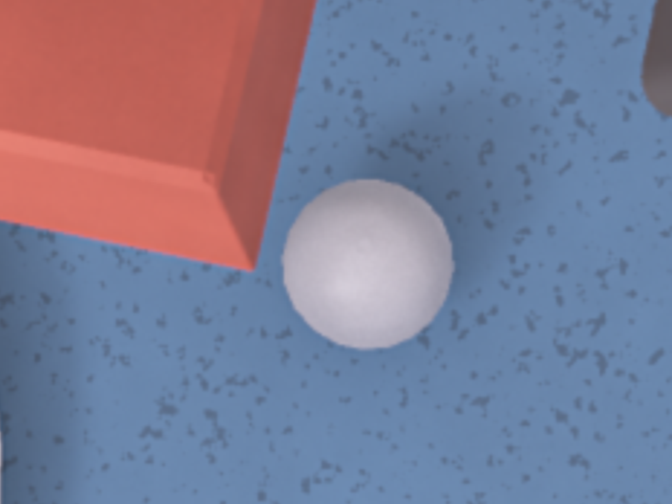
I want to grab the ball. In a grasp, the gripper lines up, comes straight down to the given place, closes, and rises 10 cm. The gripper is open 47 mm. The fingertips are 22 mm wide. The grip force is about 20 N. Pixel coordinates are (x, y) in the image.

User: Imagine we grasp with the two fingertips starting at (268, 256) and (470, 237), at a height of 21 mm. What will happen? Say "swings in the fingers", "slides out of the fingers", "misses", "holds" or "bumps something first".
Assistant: holds
